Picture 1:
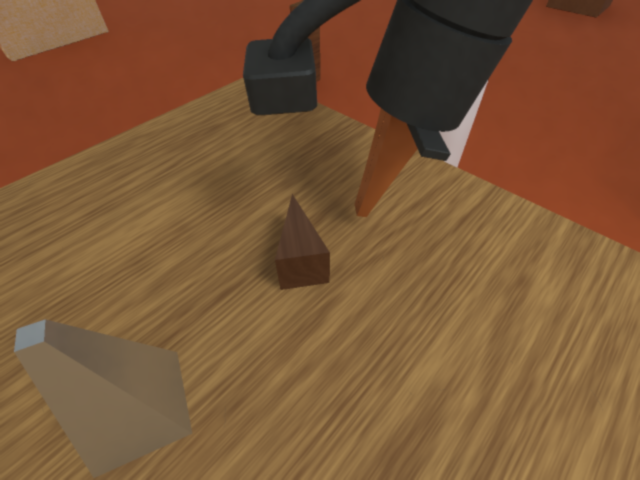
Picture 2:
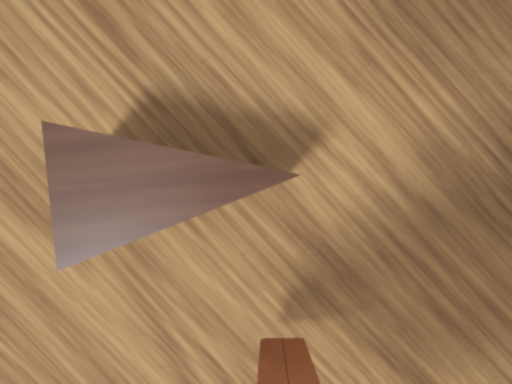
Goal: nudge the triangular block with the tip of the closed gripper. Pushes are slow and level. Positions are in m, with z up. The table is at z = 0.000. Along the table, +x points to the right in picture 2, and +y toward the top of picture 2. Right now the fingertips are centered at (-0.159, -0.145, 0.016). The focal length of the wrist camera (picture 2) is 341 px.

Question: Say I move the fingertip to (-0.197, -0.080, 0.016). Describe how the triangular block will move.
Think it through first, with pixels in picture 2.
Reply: The push goes from (281, 346) to (167, 155).
In picture 2, it goes mostly up.
The center of mass is at (155, 187).
The push's line passes right of the center of mass.
Pushing up, right of the center of mass, turns it counterclockwise.
Answer: It slides, and turns counterclockwise by about 35° (seen from above).

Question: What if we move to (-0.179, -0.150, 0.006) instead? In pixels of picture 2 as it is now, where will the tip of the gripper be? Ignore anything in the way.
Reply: (226, 346)

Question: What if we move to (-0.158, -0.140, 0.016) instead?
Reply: (285, 332)
